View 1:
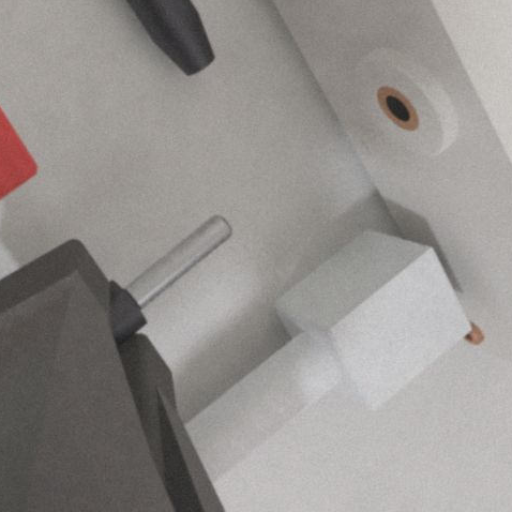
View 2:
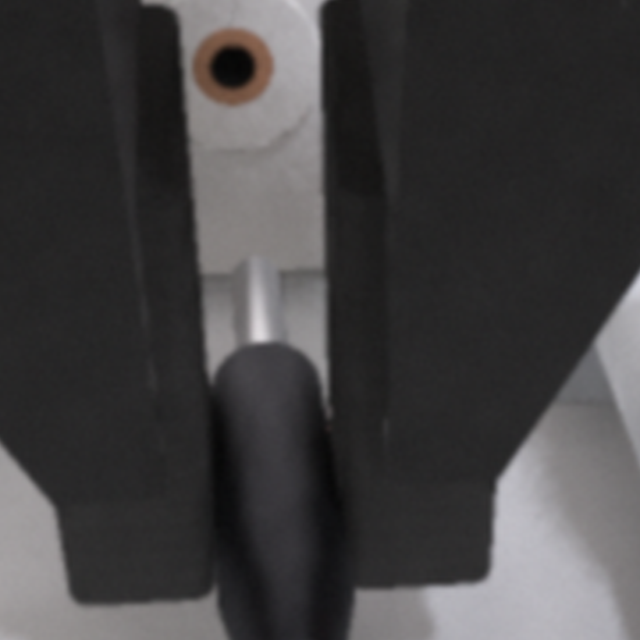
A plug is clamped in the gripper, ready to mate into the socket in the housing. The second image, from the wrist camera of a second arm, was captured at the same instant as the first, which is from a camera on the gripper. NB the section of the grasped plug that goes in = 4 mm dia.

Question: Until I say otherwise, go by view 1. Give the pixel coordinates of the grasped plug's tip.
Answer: (225, 222)

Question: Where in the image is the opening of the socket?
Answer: (397, 108)

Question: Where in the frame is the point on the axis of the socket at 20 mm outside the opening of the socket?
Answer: (293, 194)

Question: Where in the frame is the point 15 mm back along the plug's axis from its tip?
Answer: (145, 288)

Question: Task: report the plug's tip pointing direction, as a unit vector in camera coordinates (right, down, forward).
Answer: [0.77, -0.61, 0.16]

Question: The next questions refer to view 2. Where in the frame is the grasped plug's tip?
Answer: (255, 276)

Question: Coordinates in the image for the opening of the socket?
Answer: (232, 66)

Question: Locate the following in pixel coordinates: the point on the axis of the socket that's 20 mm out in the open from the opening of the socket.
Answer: (235, 141)

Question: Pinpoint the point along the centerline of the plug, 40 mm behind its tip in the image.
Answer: (285, 589)

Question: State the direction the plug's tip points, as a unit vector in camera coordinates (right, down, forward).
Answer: [-0.03, -0.22, 0.97]

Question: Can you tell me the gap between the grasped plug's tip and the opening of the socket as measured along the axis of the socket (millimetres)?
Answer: 27.6 mm

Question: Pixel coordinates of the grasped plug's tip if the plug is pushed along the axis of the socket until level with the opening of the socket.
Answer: (248, 152)

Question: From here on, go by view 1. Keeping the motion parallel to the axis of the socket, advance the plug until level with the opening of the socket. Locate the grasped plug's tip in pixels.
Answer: (364, 110)

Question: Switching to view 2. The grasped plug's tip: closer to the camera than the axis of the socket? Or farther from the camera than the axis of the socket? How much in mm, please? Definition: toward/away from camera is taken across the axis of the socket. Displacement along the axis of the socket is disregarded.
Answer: farther, 8.6 mm

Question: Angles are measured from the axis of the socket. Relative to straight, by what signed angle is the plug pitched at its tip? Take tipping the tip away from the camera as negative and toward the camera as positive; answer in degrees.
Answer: +1.6°

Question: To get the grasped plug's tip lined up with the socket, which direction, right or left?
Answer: left

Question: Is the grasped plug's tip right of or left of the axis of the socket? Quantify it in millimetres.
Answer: right, 1.0 mm

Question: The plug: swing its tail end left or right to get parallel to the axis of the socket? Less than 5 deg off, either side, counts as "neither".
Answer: neither

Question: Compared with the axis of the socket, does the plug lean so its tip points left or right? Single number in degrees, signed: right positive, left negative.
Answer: -1.0
